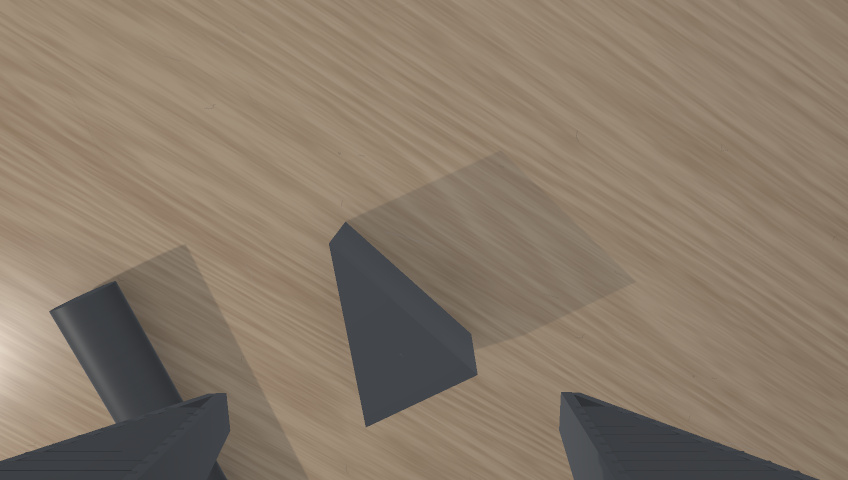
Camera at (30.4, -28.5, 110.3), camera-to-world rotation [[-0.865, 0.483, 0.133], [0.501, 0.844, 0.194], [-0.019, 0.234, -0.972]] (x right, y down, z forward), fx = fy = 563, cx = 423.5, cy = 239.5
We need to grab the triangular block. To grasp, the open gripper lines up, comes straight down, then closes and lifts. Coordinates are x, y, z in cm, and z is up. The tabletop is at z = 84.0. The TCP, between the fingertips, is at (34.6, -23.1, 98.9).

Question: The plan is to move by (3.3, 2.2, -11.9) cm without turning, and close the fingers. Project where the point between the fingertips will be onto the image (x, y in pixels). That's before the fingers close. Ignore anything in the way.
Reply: (374, 342)

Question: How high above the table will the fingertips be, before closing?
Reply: 3.0 cm

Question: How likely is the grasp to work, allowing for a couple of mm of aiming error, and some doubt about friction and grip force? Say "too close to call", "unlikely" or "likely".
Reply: unlikely
